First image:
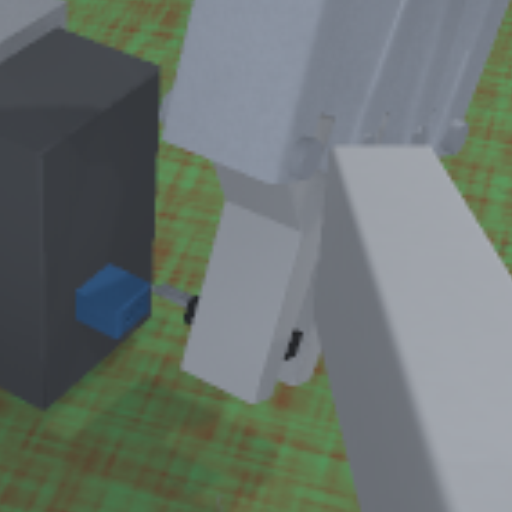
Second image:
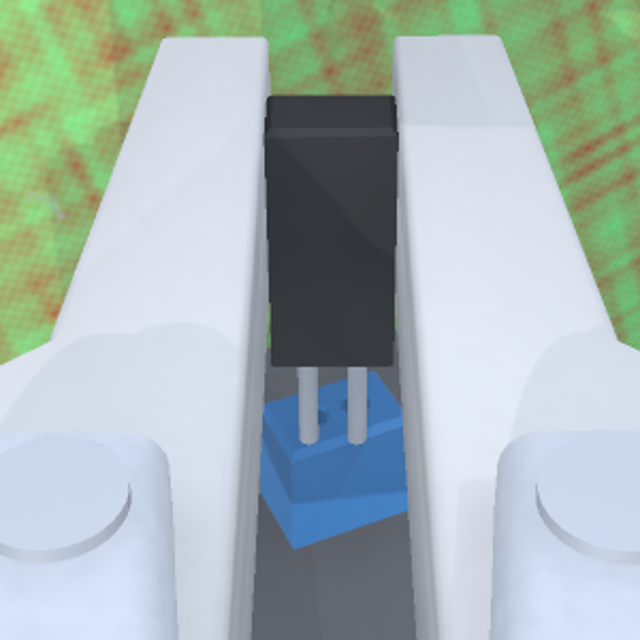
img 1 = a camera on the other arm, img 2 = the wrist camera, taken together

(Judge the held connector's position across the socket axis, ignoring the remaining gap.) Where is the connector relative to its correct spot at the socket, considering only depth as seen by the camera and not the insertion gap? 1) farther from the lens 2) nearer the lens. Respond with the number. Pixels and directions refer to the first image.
2

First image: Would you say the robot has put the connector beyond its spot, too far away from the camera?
No

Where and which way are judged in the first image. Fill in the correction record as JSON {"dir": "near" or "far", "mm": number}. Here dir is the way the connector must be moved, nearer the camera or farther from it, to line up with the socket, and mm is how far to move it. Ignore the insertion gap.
{"dir": "far", "mm": 1.5}

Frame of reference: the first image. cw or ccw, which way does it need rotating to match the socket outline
ccw

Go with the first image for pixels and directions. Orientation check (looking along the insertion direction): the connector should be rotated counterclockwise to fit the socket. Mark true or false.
True

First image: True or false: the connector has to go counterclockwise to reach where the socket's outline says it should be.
True.

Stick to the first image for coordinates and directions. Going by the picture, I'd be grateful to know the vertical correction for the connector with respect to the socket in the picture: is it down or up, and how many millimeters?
Down, 4.3 mm
